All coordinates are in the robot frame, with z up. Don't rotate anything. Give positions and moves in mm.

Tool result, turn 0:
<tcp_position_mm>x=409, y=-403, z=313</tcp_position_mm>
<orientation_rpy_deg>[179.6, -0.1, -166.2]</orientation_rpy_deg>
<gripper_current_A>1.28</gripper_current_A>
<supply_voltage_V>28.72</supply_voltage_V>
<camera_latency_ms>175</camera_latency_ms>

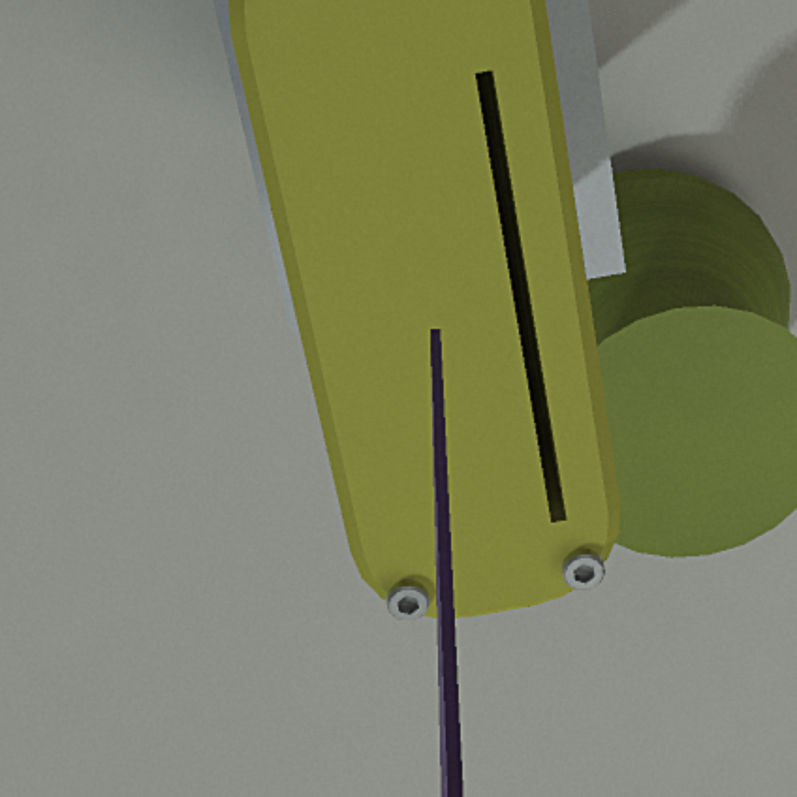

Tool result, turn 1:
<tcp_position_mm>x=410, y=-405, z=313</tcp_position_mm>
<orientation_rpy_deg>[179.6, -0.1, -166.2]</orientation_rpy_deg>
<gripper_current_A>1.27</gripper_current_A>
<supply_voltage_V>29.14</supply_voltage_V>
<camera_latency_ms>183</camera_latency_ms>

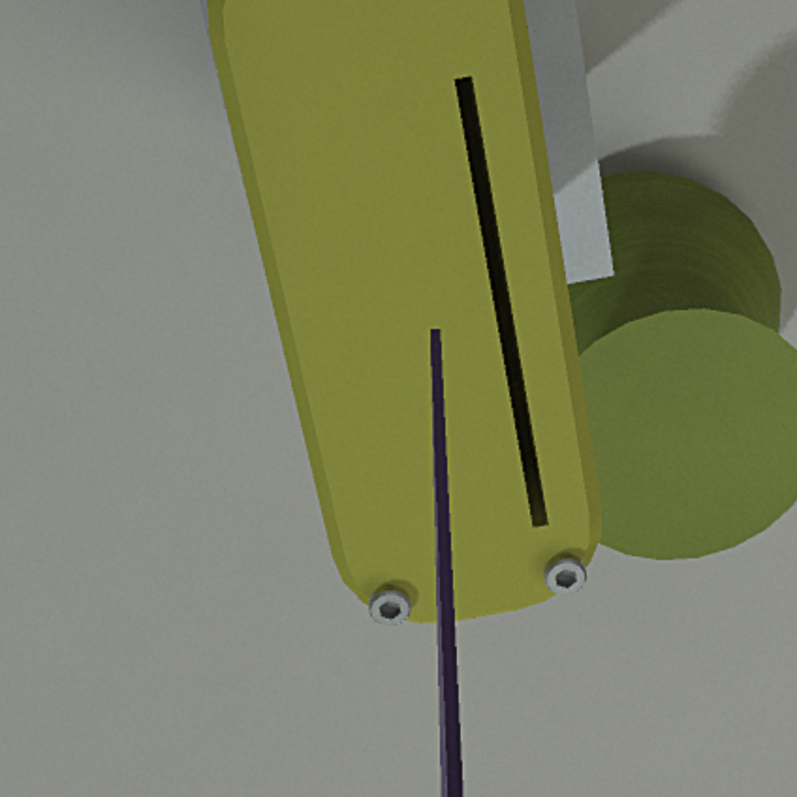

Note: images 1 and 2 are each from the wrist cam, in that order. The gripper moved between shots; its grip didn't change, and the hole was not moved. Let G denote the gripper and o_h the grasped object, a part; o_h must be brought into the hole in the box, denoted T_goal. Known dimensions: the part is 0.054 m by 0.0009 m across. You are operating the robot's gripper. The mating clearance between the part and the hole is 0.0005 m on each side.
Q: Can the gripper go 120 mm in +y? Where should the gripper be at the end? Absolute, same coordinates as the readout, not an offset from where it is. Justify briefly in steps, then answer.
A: Now at x=410, y=-405, z=313
Move by x=0, y=120, z=0
x: 410 + 0 = 410
y: -405 + 120 = -285
z: 313 + 0 = 313
Answer: x=410, y=-285, z=313
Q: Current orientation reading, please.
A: [179.6, -0.1, -166.2]
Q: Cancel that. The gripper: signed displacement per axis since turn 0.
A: x=1, y=-2, z=0
